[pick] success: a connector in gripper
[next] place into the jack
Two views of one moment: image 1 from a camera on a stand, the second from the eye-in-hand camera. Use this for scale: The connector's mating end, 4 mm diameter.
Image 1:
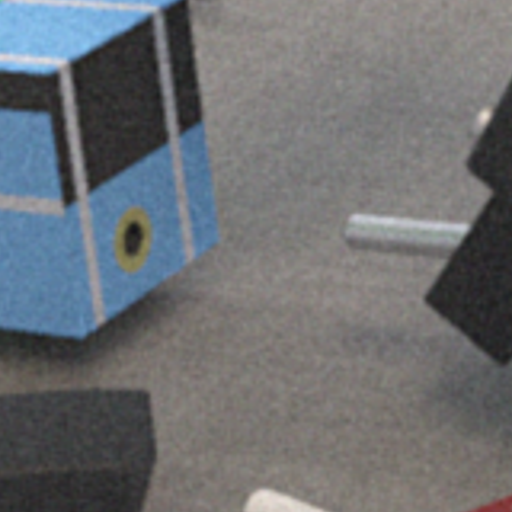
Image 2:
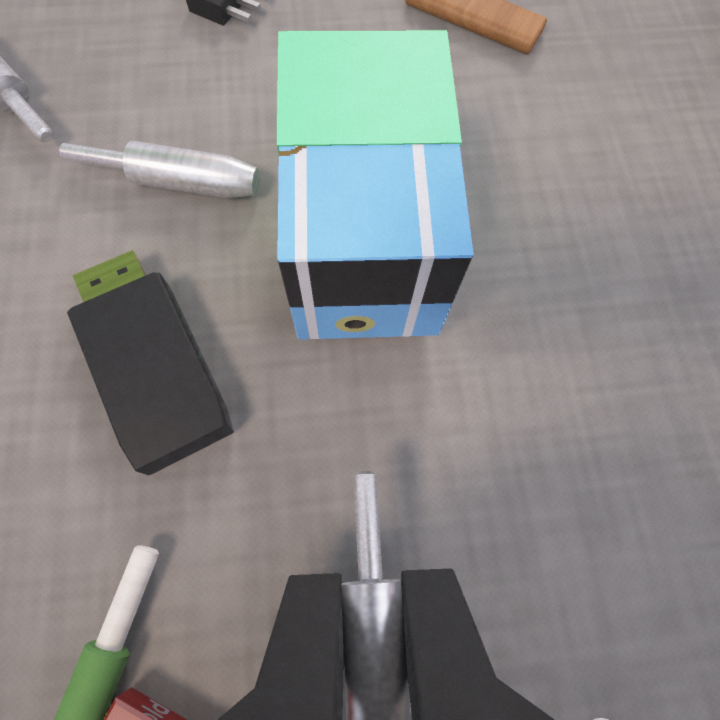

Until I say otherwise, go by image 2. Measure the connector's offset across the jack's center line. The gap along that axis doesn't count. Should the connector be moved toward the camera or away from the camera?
away from the camera
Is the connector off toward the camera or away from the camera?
toward the camera
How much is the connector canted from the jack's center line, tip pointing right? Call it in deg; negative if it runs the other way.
-1
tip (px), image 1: (349, 231)
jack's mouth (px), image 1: (132, 239)
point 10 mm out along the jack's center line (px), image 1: (203, 247)
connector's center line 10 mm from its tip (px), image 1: (427, 239)
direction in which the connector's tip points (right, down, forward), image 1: [-0.86, -0.08, 0.50]
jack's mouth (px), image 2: (355, 324)
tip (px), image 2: (364, 472)
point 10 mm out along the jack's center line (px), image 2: (357, 371)
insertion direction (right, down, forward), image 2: [-0.04, -0.94, 0.32]
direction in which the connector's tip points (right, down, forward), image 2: [-0.06, -0.94, 0.33]
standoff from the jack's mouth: 30.1 mm
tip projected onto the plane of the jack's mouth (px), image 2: (357, 316)
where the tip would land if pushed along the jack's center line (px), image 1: (131, 208)
